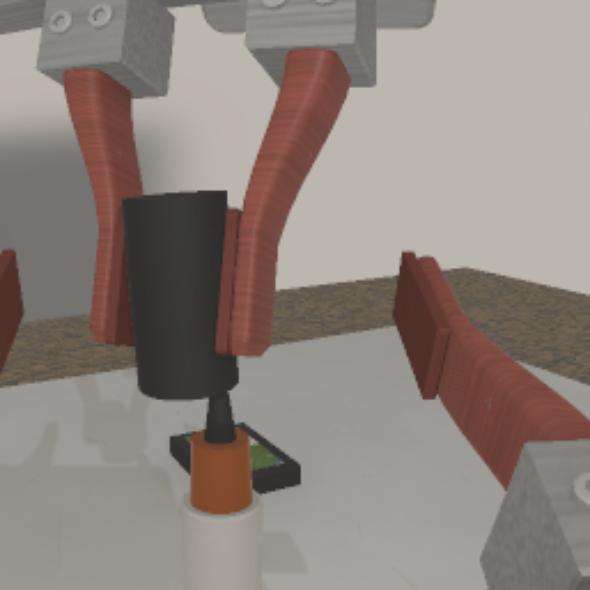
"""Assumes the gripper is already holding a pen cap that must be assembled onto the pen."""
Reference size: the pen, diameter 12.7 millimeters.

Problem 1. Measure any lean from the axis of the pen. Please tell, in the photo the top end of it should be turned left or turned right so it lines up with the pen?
right

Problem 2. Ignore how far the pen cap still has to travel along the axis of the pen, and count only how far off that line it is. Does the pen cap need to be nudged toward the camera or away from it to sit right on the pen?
Away from it

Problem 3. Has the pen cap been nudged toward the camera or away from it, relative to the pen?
Toward it

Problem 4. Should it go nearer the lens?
No

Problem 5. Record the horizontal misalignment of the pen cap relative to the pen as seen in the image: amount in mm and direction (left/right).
5.3 mm left

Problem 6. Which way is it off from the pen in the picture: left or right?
Left

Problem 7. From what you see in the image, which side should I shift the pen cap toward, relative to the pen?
The right
